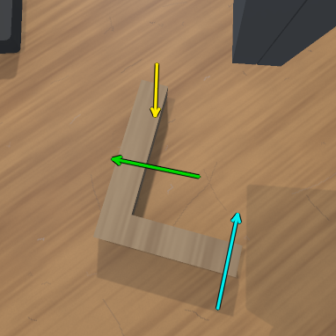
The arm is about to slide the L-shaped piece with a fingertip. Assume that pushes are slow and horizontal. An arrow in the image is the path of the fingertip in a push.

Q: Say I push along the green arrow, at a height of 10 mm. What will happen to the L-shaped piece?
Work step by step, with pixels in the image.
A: The push goes from (198, 176) to (113, 159).
In the image, it goes mostly left.
The center of mass is at (151, 192).
The push's line passes above the center of mass.
Pushing left, above the center of mass, turns it counterclockwise.
Answer: It slides, and turns counterclockwise by about 15° (seen from above).
